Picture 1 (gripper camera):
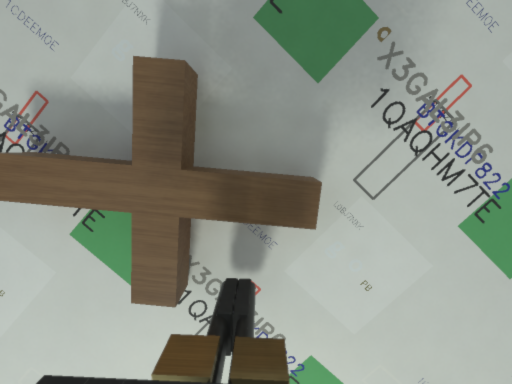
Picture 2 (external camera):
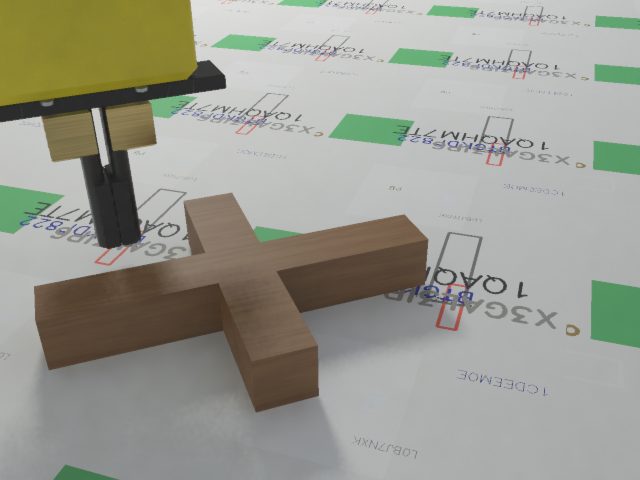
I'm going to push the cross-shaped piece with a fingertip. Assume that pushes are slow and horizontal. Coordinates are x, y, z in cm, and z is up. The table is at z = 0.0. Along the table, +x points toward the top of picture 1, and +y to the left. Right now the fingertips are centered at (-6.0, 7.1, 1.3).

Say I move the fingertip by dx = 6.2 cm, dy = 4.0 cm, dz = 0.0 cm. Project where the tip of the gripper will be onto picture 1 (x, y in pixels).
(154, 177)

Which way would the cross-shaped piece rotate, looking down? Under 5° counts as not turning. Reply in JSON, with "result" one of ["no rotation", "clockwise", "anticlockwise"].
{"result": "no rotation"}
